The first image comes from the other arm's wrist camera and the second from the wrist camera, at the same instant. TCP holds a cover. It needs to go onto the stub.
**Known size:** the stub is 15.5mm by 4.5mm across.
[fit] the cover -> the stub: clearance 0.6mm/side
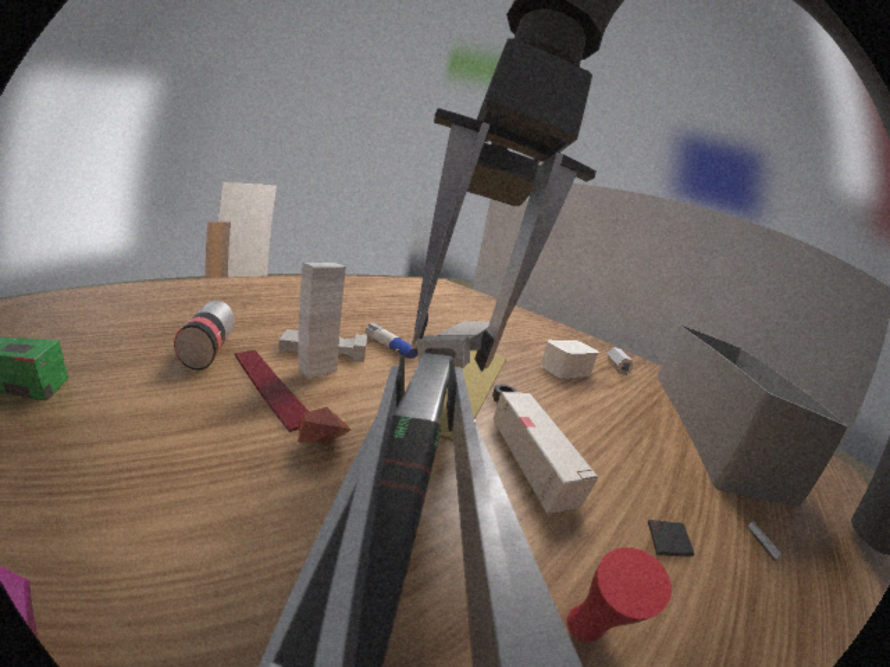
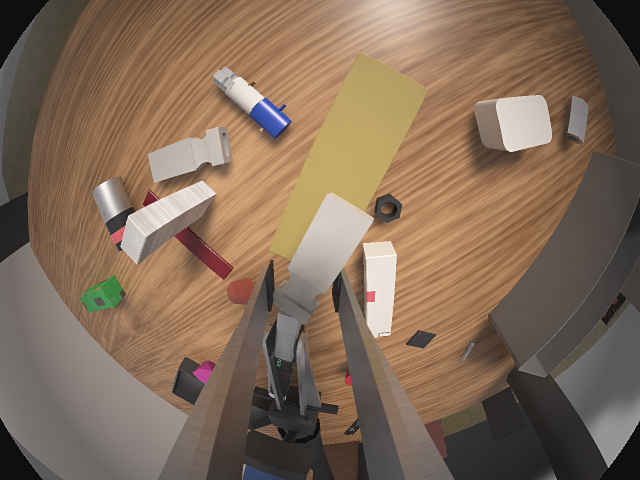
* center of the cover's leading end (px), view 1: (439, 353)
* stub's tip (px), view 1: (437, 359)
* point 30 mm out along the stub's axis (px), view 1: (445, 337)
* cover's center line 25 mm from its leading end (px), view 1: (457, 342)
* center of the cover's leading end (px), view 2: (291, 307)
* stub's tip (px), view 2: (290, 314)
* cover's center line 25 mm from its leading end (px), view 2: (309, 277)
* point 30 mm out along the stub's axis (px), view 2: (296, 277)
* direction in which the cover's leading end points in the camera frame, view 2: [-0.46, 0.79, 0.40]
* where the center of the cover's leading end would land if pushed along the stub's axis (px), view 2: (290, 314)
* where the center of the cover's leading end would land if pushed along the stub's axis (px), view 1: (437, 358)

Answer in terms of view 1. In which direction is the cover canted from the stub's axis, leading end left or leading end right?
left

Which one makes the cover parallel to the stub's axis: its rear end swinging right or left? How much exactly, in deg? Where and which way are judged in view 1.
16° left

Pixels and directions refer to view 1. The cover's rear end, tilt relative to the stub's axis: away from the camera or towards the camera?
away

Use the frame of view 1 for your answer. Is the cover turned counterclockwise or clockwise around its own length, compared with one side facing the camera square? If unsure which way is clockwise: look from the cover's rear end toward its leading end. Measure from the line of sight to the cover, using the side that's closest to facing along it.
counterclockwise

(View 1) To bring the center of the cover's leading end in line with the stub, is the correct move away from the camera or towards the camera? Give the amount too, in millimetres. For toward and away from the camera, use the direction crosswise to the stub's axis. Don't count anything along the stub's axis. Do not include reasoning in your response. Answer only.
0.1 mm away

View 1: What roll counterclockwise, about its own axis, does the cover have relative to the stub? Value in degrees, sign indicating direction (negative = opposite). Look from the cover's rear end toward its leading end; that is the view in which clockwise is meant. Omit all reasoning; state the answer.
-10

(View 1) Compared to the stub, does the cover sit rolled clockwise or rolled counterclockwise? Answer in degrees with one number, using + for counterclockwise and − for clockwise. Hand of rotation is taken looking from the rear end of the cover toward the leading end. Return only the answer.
-10

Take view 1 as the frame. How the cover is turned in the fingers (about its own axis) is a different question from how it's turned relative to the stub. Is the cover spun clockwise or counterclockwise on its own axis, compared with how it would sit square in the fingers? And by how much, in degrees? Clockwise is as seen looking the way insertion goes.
24° clockwise
